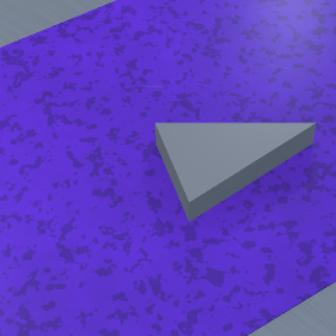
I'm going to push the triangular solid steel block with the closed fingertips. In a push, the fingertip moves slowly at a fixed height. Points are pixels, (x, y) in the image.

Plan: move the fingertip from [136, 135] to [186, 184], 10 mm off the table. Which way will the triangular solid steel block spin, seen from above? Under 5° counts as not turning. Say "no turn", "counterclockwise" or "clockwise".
counterclockwise
